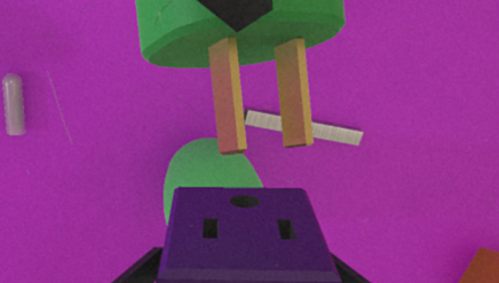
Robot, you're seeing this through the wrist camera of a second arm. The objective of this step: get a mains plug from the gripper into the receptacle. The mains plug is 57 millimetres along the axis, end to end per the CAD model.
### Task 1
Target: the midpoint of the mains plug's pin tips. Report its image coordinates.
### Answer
[250, 152]

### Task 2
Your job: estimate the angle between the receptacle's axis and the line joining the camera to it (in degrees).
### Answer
64°

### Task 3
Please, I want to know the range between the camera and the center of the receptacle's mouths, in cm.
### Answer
9.4 cm

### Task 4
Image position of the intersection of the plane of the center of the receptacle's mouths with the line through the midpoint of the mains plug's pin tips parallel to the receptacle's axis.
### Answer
[247, 210]

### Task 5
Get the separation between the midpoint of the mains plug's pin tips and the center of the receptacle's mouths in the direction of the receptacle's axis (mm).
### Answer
11 mm

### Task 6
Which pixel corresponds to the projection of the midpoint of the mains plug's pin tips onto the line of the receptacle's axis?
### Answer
[249, 155]

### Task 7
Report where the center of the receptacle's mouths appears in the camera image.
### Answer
[246, 215]

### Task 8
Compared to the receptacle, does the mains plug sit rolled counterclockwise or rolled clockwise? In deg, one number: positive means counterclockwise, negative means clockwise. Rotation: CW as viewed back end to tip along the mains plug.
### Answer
29

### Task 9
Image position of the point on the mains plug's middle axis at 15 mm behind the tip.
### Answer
[241, 63]

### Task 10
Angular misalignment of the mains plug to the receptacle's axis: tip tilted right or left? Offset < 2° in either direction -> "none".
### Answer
right

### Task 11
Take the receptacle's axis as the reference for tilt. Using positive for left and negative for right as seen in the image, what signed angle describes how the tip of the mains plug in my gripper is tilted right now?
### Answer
-8°

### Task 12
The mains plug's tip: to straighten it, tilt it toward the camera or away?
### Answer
Away, by 20°.

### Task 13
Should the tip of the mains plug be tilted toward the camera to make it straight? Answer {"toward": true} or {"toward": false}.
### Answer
{"toward": false}

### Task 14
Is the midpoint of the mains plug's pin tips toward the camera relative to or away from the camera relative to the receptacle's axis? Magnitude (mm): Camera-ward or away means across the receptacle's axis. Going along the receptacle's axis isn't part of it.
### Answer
away, 2 mm

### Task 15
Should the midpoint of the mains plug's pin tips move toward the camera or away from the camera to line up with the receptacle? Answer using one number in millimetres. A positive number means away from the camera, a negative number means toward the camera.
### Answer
-2

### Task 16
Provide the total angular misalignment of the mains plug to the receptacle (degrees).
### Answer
22°
